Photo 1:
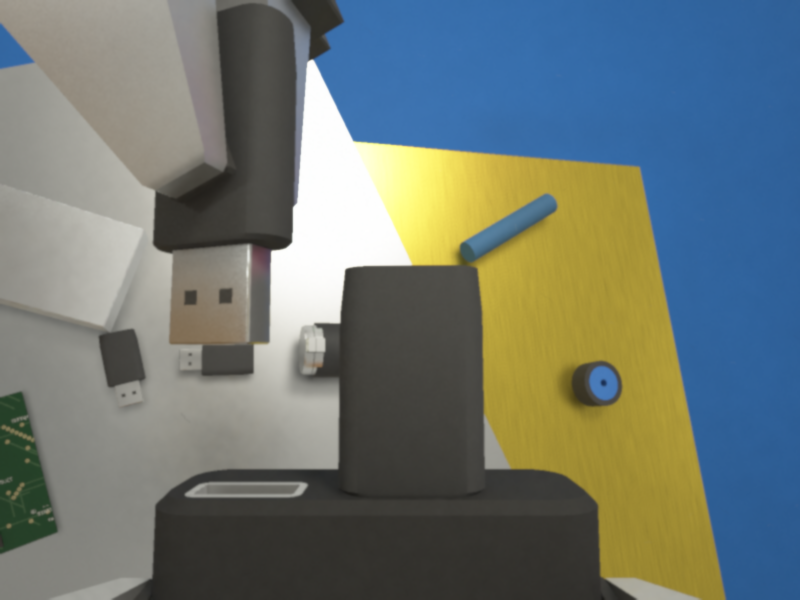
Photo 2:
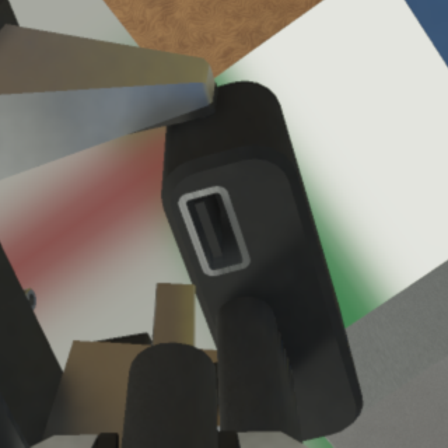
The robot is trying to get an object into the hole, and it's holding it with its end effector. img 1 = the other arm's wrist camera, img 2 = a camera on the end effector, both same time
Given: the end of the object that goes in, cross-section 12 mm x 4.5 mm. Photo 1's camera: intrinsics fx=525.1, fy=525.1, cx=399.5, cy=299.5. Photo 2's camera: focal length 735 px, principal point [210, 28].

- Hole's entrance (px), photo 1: [248, 489]
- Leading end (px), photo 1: [219, 344]
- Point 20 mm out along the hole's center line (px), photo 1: [252, 334]
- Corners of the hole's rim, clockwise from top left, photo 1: [191, 495], [206, 484], [300, 484], [293, 495]
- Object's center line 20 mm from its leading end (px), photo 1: [224, 186]
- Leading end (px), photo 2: [172, 323]
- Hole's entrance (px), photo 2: [215, 232]
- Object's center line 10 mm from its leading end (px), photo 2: [169, 393]
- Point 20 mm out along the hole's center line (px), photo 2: [219, 339]
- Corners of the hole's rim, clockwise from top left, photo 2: [184, 200], [220, 191], [244, 262], [210, 271]
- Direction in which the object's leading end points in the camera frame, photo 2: [-0.02, -0.36, 0.93]
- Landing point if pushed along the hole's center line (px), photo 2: [176, 225]
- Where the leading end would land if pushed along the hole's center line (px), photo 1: [213, 500]
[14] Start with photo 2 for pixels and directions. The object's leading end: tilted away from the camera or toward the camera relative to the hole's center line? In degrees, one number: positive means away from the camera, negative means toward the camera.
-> 0
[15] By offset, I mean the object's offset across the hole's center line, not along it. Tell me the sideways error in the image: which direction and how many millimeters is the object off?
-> Left, 5.5 mm
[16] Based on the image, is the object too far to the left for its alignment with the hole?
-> Yes
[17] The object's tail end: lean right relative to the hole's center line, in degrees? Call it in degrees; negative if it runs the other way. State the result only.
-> 0
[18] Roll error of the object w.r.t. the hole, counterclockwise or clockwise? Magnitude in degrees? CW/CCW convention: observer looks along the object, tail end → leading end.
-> 21° clockwise
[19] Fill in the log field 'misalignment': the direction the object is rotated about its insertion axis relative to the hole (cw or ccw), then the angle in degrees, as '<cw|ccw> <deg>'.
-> cw 21
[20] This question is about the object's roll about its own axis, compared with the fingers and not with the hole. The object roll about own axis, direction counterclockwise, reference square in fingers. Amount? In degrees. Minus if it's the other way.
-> -5
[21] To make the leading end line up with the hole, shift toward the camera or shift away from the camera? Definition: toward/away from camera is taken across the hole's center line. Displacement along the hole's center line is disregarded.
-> Away
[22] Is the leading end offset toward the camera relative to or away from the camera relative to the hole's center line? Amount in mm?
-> 1.2 mm toward
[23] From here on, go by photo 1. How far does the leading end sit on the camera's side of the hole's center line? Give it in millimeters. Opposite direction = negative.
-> 3.9
